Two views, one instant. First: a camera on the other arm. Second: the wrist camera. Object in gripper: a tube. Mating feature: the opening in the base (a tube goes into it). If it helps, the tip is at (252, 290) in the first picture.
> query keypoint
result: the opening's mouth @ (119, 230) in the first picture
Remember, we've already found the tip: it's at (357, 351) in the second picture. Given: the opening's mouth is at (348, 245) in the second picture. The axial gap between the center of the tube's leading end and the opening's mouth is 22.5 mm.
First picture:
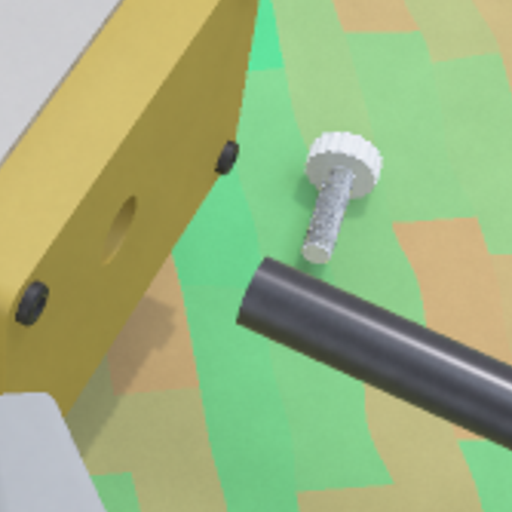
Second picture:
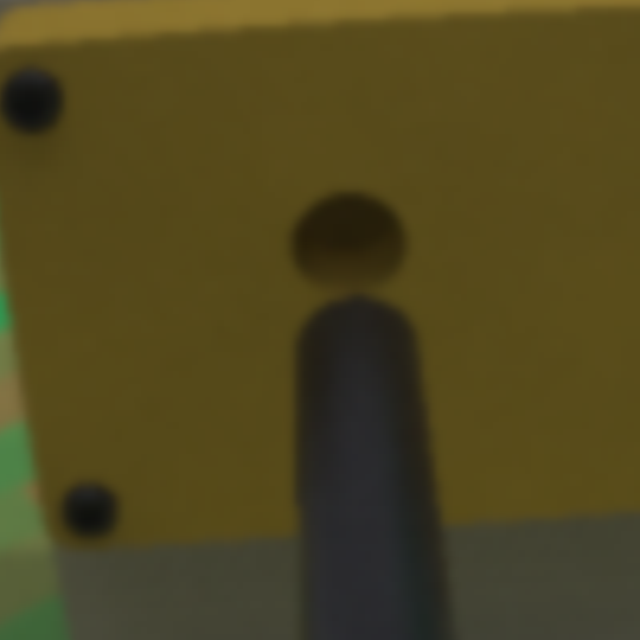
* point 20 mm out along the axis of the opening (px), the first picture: (237, 283)
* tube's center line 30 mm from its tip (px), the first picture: (439, 375)
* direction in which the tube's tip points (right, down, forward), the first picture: [-0.88, -0.40, 0.26]
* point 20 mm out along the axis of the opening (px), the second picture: (354, 338)
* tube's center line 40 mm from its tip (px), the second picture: (375, 612)
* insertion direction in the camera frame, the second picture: [-0.10, -0.54, 0.84]
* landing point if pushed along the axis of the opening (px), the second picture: (350, 245)
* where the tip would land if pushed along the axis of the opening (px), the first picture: (119, 229)
